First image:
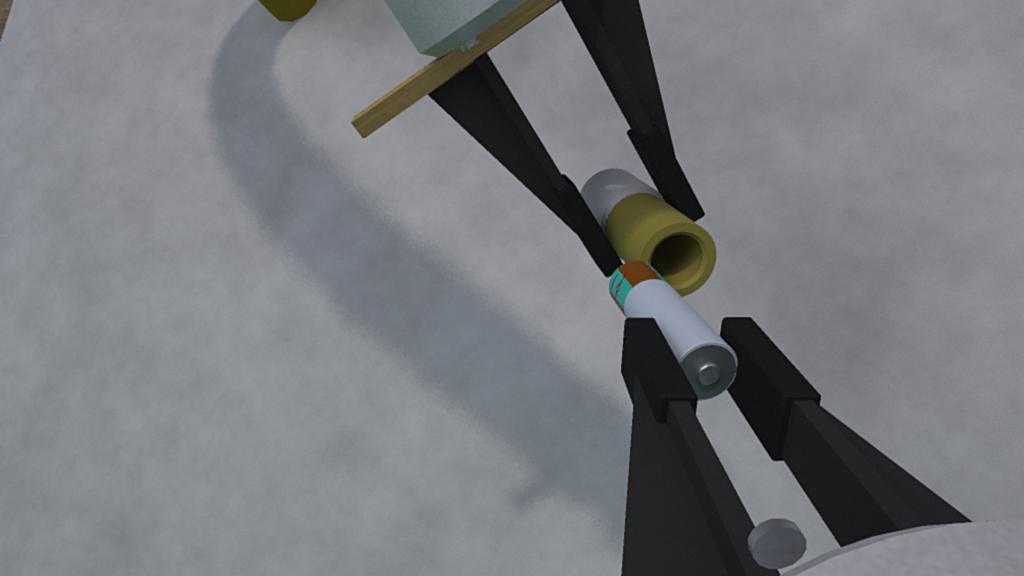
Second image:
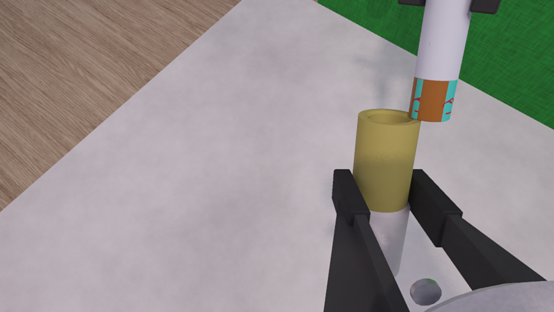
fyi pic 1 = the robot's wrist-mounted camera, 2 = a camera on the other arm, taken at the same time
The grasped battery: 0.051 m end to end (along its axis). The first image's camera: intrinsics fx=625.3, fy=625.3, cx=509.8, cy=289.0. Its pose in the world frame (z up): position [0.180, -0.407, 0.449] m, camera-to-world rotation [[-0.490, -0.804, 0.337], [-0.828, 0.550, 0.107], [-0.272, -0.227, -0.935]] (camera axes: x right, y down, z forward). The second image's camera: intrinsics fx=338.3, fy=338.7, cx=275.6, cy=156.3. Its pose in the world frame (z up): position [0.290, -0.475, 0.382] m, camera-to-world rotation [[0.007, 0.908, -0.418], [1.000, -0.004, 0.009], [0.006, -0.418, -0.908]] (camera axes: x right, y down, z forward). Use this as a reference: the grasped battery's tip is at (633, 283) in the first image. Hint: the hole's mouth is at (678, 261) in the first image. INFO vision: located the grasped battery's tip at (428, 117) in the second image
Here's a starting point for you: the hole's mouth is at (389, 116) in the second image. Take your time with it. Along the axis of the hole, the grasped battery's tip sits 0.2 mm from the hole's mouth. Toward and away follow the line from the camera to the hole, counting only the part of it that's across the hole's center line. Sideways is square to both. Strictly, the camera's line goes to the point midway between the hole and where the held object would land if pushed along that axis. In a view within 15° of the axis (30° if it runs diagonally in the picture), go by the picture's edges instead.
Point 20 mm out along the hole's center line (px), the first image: (707, 287)
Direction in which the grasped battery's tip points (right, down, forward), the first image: [-0.13, -0.38, 0.92]
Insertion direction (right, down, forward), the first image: [-0.13, -0.38, 0.92]
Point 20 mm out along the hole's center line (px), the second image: (396, 61)
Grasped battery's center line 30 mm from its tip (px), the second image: (444, 30)
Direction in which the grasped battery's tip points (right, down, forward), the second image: [0.00, 0.92, 0.38]
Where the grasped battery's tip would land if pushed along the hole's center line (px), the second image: (428, 117)
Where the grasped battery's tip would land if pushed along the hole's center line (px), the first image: (632, 283)
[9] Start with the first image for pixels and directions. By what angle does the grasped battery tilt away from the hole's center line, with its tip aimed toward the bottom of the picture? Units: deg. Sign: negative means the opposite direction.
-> 0
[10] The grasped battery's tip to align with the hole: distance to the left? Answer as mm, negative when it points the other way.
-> -12.8
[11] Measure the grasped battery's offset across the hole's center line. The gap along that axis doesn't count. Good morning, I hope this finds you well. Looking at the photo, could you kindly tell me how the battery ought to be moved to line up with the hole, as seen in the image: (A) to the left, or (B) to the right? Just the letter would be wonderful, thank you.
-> B
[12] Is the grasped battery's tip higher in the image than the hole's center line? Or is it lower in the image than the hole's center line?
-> Lower
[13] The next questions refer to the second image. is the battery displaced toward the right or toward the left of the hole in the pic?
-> toward the right
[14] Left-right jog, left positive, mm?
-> 13.7 mm
